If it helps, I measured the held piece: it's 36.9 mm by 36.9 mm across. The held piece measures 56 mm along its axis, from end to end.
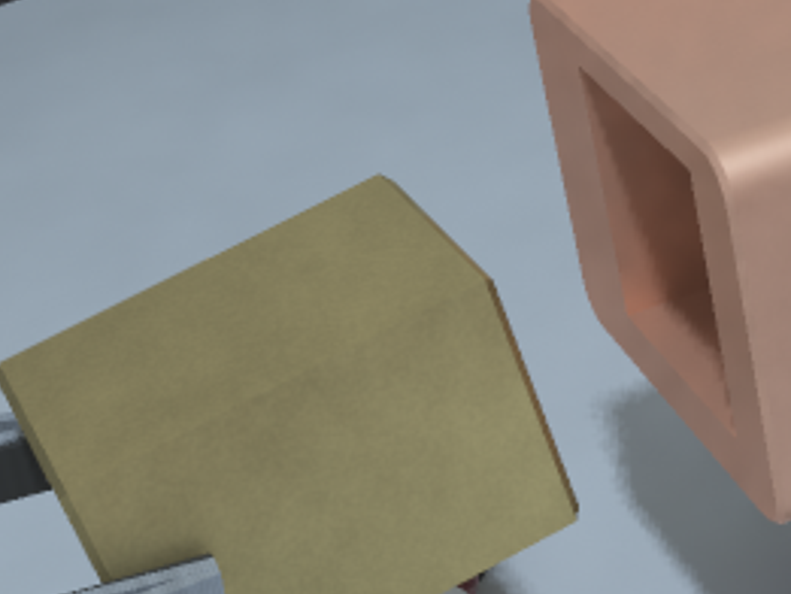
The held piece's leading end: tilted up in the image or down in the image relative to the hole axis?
Up

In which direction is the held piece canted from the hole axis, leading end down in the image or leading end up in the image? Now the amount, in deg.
8° up

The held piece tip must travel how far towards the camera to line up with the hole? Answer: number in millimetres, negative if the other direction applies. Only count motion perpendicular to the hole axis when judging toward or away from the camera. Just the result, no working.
+3.0

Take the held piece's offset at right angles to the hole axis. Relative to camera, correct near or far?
Near

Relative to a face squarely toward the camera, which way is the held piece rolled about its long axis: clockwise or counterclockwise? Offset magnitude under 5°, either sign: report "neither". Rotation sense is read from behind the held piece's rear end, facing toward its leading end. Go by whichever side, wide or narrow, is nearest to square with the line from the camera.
Clockwise

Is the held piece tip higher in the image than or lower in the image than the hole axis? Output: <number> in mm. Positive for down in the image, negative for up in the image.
+3.9
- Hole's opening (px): [656, 248]
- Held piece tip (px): [484, 339]
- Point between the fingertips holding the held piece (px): [183, 504]
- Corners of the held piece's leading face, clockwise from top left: [393, 180], [492, 279], [578, 505], [477, 392]
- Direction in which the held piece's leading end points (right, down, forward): [0.87, -0.45, 0.18]
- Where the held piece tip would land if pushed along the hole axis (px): [660, 279]
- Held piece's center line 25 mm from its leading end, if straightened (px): [298, 403]
